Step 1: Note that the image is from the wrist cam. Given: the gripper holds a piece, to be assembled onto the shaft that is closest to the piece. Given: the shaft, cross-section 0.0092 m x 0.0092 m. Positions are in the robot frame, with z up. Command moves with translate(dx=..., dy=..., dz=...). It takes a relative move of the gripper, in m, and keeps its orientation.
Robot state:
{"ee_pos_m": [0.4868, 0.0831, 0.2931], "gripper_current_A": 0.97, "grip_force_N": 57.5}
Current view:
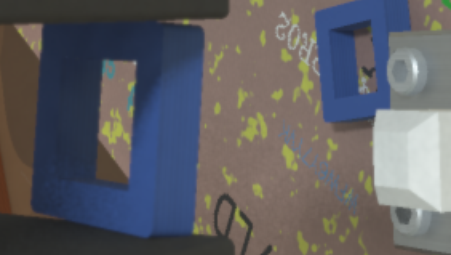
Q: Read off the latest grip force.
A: 57.5 N
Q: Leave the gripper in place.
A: translate(dx=0.0000, dy=0.0000, dz=0.0000)
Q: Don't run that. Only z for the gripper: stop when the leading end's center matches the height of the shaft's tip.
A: translate(dx=0.0000, dy=0.0000, dz=-0.0272)
